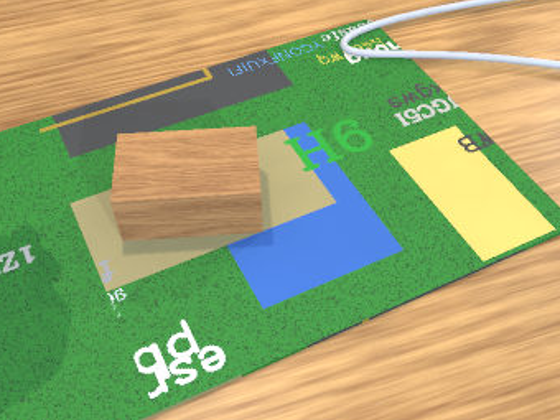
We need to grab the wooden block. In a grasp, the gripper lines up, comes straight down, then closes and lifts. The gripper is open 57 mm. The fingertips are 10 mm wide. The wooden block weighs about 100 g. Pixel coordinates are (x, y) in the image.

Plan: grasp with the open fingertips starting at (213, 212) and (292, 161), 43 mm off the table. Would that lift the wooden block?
No
